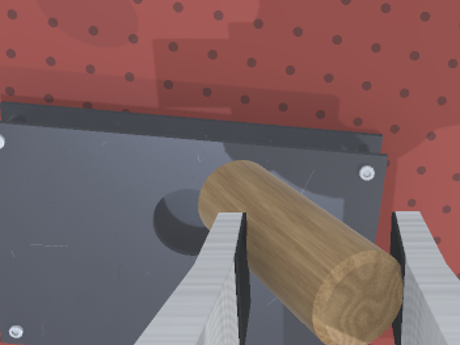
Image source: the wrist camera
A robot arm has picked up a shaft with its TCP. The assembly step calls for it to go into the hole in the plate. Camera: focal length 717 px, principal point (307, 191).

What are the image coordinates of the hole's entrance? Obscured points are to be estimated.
(189, 223)
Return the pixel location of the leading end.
(234, 197)
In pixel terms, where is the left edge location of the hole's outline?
(153, 212)
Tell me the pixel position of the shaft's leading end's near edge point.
(240, 164)
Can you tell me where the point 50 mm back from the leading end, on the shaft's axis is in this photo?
(337, 282)
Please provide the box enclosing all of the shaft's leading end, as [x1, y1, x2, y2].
[202, 164, 265, 229]
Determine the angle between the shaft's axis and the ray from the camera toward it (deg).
32°
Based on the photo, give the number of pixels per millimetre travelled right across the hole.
3.3
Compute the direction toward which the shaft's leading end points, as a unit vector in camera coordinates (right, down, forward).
[-0.49, -0.33, 0.81]
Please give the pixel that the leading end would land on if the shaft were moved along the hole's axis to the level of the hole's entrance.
(245, 150)
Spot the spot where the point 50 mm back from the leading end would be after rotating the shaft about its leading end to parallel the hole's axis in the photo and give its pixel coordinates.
(207, 311)
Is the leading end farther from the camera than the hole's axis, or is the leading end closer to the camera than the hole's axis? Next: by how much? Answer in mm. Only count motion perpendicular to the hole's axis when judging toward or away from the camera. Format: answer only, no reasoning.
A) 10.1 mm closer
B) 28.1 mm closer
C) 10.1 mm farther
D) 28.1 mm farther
B
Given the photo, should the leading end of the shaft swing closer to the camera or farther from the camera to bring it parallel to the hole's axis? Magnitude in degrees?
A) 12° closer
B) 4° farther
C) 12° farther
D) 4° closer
A
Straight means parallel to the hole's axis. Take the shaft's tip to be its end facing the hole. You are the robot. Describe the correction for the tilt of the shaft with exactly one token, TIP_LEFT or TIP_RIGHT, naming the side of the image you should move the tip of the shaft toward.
TIP_RIGHT
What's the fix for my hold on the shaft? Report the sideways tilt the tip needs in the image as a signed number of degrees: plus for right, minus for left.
27°
